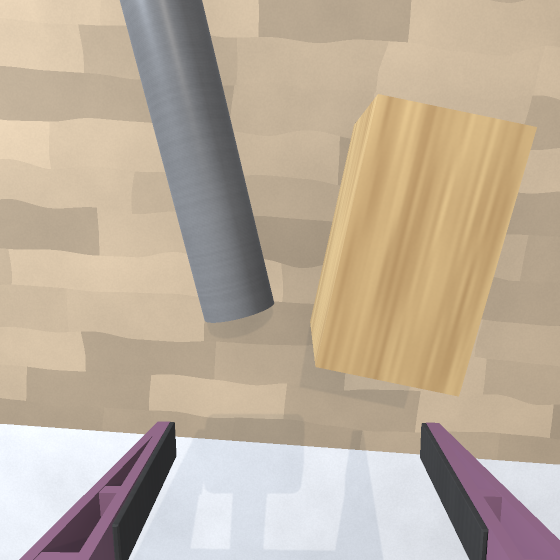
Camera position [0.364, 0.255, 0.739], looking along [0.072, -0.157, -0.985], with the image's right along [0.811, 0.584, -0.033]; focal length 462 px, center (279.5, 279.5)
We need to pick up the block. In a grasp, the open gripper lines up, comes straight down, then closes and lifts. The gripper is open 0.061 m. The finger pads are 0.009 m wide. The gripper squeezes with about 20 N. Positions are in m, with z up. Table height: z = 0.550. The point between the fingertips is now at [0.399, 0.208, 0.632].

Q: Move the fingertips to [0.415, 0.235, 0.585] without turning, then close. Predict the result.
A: It's held firmly, and lifts cleanly.
